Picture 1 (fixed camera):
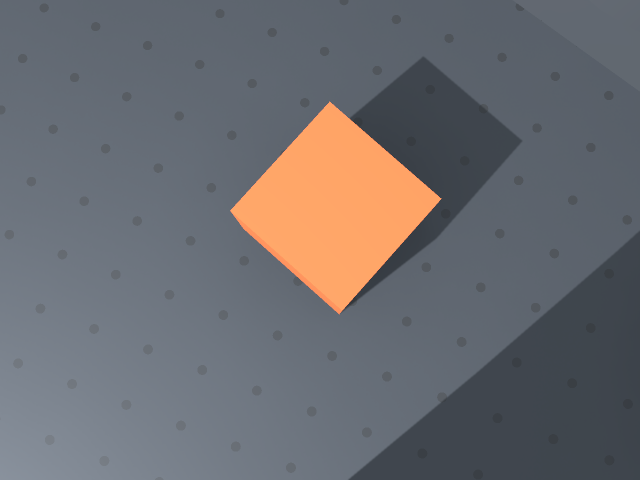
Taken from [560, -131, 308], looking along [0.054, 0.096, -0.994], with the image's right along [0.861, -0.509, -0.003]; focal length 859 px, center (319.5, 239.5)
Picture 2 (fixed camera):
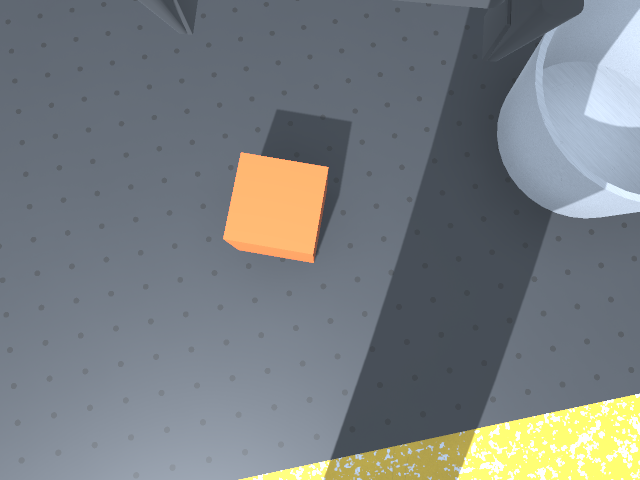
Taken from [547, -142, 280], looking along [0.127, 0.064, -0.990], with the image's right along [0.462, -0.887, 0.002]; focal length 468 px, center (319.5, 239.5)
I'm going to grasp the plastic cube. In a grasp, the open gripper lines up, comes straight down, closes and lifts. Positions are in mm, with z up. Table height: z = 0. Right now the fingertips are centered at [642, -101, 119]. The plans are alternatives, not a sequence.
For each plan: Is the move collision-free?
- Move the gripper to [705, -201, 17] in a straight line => No
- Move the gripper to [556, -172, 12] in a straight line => No
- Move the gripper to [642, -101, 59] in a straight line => Yes
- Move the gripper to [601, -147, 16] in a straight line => No
